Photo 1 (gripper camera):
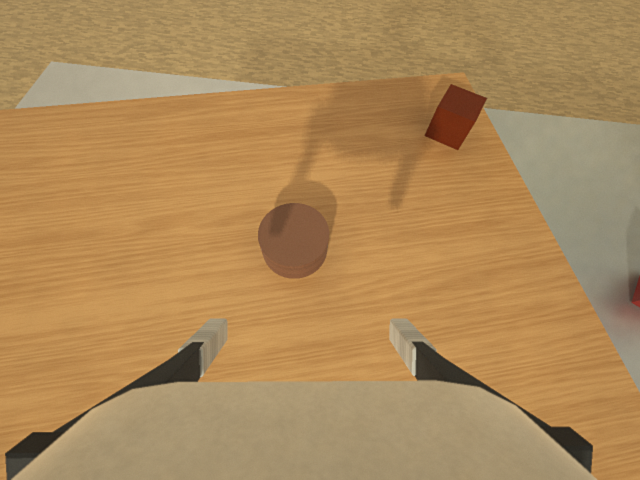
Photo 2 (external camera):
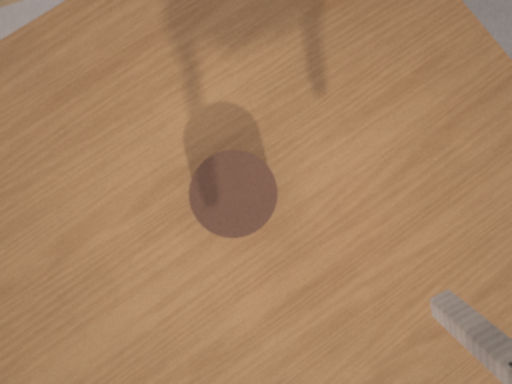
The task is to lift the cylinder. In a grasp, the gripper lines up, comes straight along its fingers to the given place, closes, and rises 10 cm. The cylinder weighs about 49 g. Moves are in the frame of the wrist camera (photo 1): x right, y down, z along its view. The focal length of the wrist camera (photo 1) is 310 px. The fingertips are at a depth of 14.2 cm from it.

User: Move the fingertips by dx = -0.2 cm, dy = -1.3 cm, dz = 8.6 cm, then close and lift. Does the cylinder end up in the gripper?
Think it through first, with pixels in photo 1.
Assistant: Open fingertips: (260, 278) and (360, 278)
Their height above the table: 0.9 cm
Way in: clear.
The fingers overlap it by 0.1 cm from their tips.
They only catch its edge, so the first finger pushes it aside.
Answer: No.
